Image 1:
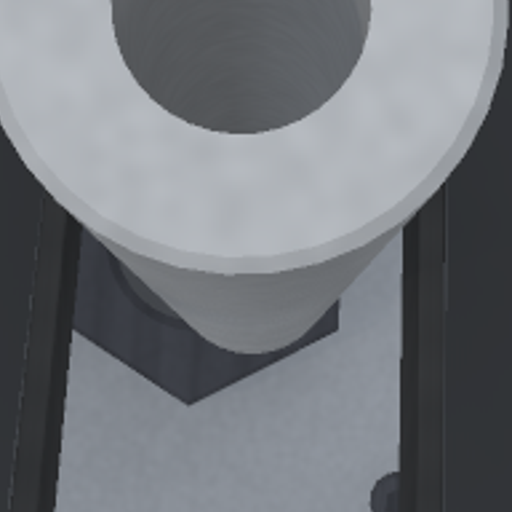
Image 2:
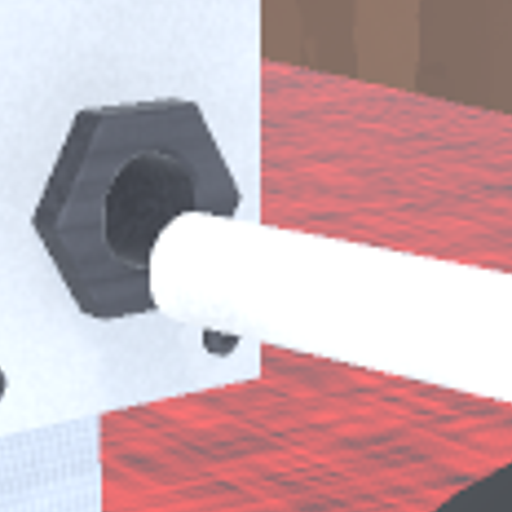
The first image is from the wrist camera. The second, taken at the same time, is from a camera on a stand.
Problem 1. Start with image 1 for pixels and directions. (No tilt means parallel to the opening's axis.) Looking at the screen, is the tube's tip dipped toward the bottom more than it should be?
Yes
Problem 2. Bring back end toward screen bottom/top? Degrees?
Toward screen bottom, 6°
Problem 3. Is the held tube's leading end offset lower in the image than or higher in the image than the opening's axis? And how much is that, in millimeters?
Lower, 1.9 mm
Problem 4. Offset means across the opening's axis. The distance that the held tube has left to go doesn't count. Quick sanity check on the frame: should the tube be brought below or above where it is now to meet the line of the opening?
Above
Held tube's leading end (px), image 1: (251, 272)
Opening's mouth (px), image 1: (197, 238)
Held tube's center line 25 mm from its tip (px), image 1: (251, 250)
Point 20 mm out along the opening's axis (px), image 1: (189, 253)
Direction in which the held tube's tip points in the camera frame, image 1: [0.03, 0.11, 0.99]
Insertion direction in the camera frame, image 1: [0.03, 0.00, 1.00]
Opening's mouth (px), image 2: (153, 212)
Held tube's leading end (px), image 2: (189, 267)
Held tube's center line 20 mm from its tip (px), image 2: (348, 302)
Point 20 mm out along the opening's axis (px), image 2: (290, 247)
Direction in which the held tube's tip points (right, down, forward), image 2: [-0.72, -0.20, 0.67]
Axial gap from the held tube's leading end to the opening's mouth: 7.5 mm
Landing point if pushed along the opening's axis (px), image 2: (140, 253)
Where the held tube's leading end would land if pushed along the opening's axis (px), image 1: (252, 266)
